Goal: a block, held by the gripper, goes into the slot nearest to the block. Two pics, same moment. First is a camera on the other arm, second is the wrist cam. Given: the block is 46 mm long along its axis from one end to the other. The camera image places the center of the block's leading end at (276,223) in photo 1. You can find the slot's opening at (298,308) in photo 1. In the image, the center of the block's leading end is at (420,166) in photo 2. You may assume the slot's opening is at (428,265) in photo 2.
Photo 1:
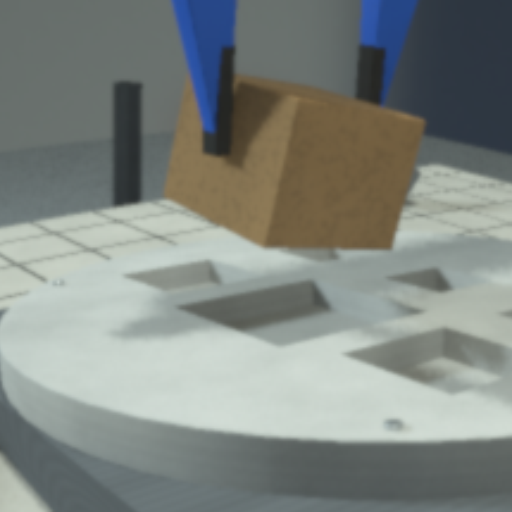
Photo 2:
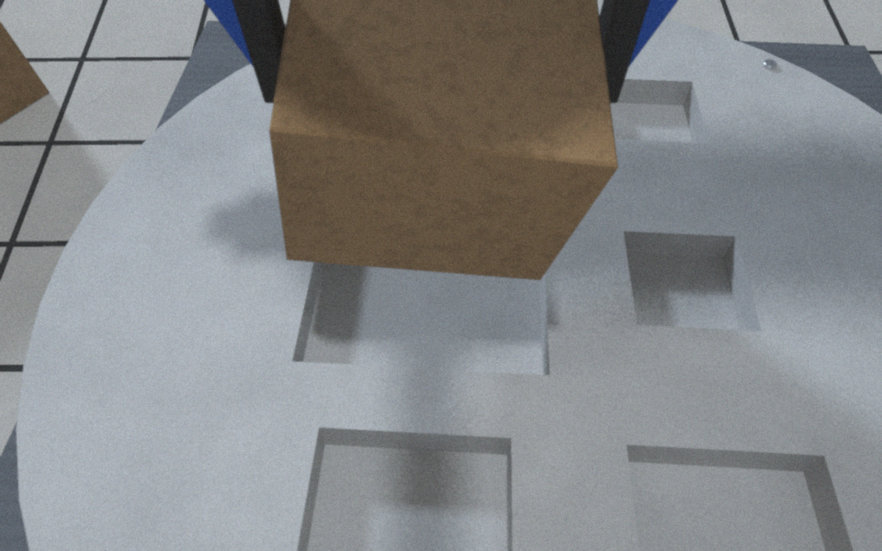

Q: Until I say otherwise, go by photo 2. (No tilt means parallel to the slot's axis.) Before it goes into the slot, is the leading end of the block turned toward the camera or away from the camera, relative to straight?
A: away
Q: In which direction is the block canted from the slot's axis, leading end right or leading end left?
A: Left
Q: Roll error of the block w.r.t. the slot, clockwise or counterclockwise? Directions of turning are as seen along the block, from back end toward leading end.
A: Counterclockwise
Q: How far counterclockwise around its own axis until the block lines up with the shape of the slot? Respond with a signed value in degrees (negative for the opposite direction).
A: -3
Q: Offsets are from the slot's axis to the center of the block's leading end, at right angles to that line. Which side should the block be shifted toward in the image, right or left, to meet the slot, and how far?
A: Right, 1.7 mm
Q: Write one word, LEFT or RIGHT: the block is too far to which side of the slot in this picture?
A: LEFT
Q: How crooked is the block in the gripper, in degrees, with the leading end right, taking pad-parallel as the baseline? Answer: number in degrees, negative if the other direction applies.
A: -9
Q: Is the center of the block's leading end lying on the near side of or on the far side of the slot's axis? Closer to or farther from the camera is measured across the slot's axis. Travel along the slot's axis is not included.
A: Far side
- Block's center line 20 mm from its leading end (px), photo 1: (289,167)
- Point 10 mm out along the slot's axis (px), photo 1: (297,280)
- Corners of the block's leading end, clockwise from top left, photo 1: (162,197), (286,202), (391,250), (264,249)
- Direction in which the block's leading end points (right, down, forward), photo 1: [-0.22, 0.89, 0.40]
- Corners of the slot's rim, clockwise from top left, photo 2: (332,178), (540,187), (549,375), (292,361)
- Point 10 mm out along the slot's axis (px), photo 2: (428,242)
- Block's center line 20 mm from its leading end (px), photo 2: (431,112)
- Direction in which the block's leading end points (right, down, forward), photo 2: [-0.15, 0.42, 0.89]
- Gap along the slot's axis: 29.2 mm
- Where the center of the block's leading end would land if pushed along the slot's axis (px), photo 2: (422,242)
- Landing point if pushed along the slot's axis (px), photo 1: (278,305)
